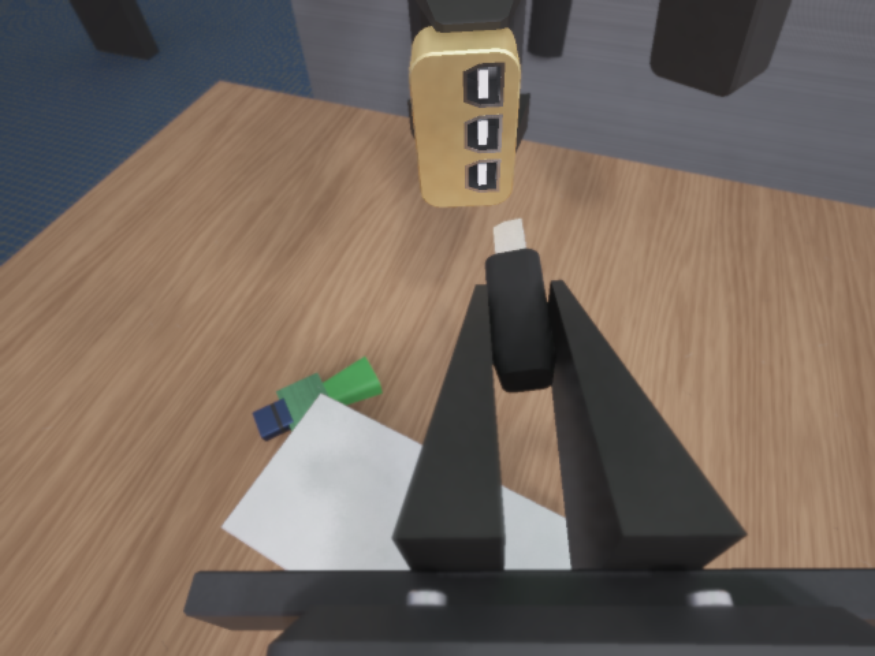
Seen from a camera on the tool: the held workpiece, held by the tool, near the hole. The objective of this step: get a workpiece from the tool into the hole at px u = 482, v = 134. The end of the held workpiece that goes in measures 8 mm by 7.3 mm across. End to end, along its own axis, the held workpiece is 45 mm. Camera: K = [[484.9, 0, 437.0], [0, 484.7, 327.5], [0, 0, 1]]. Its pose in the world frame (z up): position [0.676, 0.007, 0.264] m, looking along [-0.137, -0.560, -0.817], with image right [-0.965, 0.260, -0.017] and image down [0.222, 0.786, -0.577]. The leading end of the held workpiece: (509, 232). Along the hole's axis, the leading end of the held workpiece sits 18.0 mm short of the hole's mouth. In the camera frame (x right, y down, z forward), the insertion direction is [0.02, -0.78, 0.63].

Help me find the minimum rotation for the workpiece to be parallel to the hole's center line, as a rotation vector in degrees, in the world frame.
[0, 0, 0]
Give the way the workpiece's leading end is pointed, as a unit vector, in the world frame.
[-0.28, -0.96, -0.06]
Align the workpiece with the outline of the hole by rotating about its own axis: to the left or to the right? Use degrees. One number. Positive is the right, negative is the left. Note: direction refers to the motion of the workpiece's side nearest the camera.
+12
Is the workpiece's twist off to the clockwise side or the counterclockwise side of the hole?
counterclockwise
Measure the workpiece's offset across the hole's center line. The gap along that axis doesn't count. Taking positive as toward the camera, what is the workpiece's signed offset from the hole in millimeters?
-17.8 mm
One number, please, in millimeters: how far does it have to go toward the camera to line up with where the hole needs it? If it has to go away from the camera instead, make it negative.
+17.8 mm
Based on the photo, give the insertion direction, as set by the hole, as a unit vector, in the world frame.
[-0.28, -0.96, -0.07]
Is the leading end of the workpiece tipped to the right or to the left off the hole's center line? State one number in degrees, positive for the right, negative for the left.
0
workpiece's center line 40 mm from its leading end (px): (523, 359)
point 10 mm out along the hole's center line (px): (484, 156)
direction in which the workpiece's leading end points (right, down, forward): [0.02, -0.78, 0.63]
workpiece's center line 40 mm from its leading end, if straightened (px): (523, 358)
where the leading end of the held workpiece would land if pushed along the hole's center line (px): (504, 190)
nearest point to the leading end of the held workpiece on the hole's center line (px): (486, 175)
